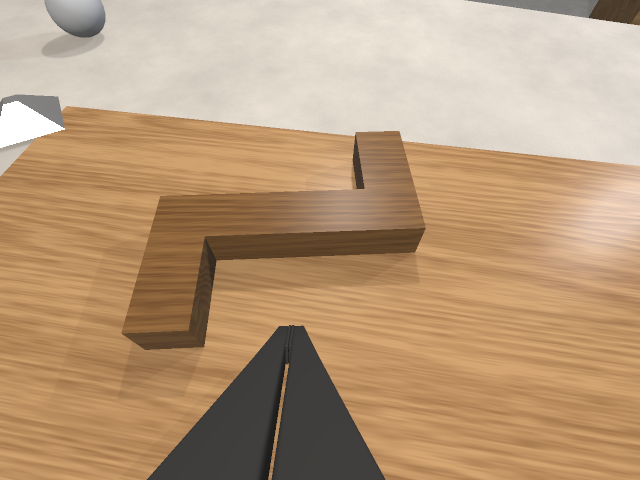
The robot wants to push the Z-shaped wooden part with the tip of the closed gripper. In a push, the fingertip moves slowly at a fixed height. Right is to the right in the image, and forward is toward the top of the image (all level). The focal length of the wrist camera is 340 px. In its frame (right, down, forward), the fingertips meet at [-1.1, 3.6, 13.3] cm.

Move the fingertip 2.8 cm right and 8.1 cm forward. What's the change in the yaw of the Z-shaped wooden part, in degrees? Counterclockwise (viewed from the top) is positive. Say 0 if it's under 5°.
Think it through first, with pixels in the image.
The push goes from [291, 333] to [353, 181].
In the image, it goes mostly up.
The center of mass is at [290, 224].
The push's line passes right of the center of mass.
Pushing up, right of the center of mass, turns it counterclockwise.
Answer: 23

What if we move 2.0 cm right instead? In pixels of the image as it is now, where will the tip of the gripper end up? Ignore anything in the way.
[343, 333]

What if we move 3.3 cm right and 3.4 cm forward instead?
[369, 258]

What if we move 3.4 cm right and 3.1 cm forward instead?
[372, 264]
